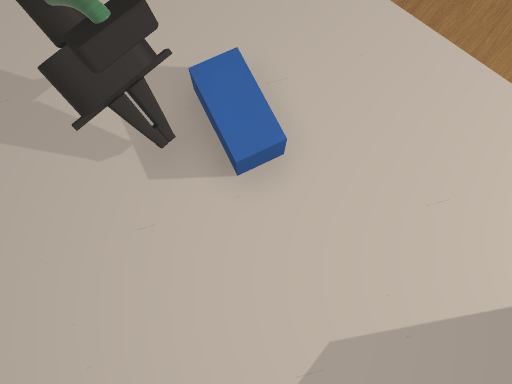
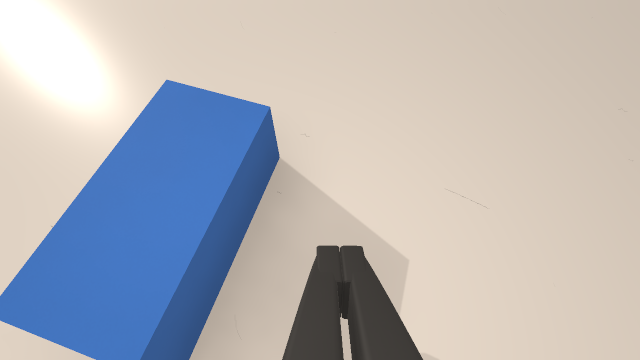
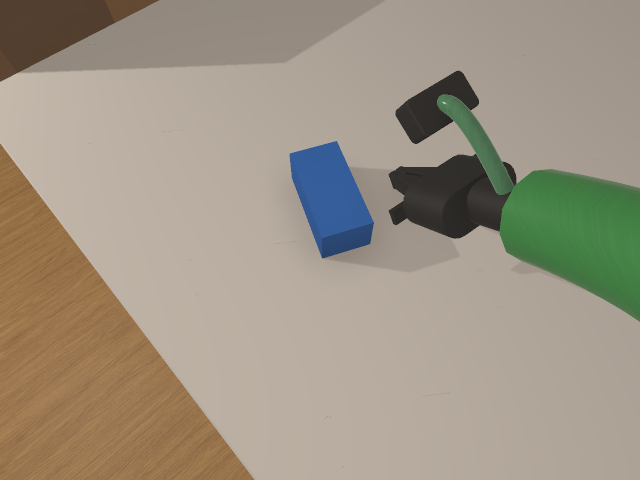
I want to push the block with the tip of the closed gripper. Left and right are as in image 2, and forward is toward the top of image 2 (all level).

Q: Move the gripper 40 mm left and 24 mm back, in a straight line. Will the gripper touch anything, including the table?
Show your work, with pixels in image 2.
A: Path of the gripper's tip: (338, 263) to (234, 328)
Height above the table: 27 mm to 27 mm
Nothing is in the way.
Answer: No
